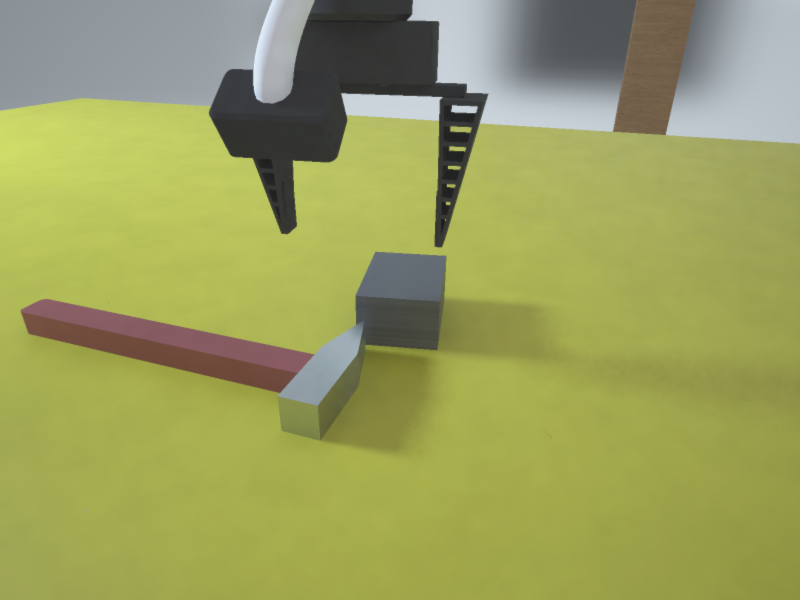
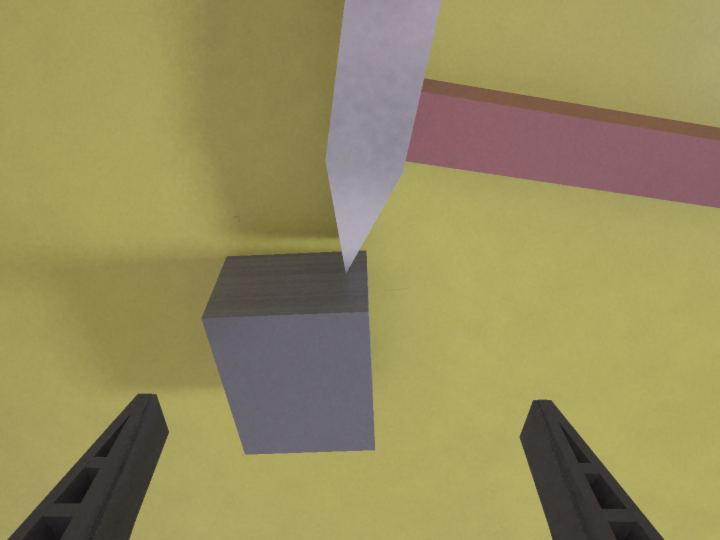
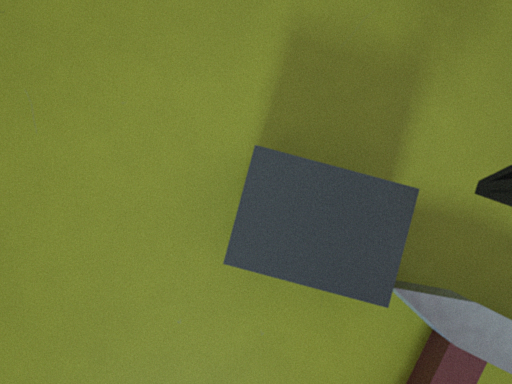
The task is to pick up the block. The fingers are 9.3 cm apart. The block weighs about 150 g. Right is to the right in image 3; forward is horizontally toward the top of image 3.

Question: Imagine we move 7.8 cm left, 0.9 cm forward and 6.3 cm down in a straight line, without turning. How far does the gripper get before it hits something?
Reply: About 7.0 cm
